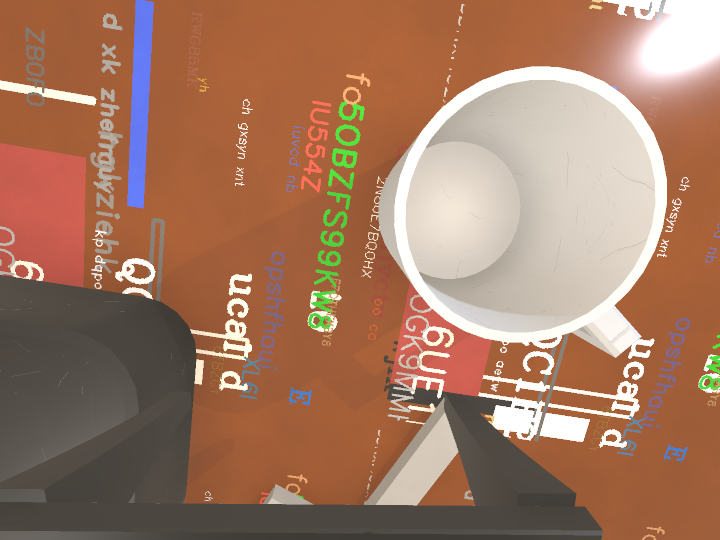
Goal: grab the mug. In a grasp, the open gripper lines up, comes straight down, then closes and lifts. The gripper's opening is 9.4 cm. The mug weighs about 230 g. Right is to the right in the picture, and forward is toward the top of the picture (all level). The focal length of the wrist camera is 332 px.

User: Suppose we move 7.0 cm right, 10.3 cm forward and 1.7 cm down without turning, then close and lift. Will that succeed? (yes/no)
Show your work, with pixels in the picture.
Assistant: Open fingertips: (378, 114) and (634, 117)
Their height above the table: 6.4 cm
Way in: clear.
The fingers overlap it by 2.7 cm from their tips.
They meet a corner or a slope.
That's too steep for friction to hold.
Answer: no

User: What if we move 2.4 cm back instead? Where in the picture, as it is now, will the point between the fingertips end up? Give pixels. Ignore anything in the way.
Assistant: (319, 457)

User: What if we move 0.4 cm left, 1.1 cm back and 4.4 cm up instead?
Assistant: (281, 539)

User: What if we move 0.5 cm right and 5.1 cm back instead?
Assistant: (334, 516)

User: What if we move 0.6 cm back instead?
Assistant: (318, 415)

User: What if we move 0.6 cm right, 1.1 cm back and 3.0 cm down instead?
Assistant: (338, 383)

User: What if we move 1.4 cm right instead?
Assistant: (356, 399)

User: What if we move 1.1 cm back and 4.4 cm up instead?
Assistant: (296, 538)

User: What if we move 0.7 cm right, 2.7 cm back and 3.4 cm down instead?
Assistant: (342, 411)
